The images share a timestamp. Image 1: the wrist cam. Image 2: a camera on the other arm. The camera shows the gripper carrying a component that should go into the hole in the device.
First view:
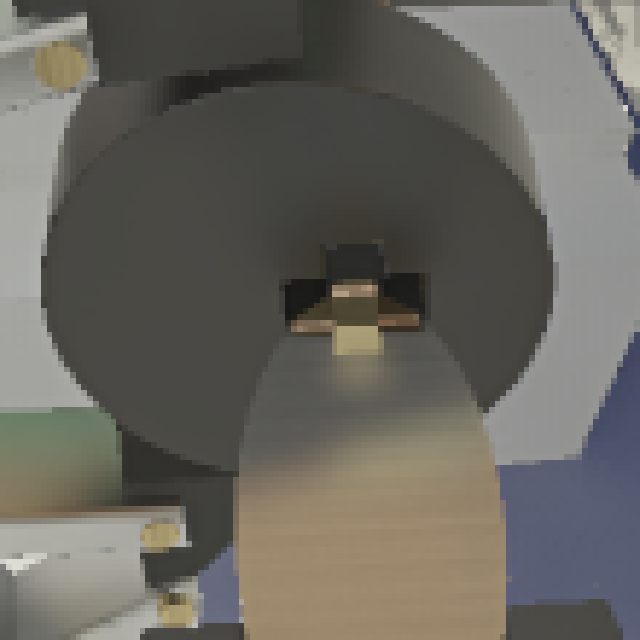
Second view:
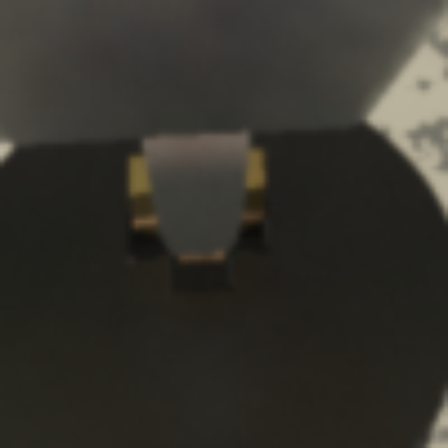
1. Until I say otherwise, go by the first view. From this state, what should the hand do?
It's lined up and straight, so guide it straight in.
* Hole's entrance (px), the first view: [355, 301]
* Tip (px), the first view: [354, 303]
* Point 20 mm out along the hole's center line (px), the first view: [363, 441]
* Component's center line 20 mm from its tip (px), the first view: [364, 444]
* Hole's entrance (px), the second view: [198, 229]
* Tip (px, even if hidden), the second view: [199, 228]
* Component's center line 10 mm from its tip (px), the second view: [196, 174]
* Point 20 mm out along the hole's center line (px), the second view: [191, 112]
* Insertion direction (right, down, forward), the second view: [0.04, 0.52, 0.85]
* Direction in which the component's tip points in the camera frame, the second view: [0.04, 0.52, 0.85]
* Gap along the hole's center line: 0.2 mm
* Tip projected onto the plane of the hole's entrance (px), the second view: [199, 229]
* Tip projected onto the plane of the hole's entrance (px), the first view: [354, 302]
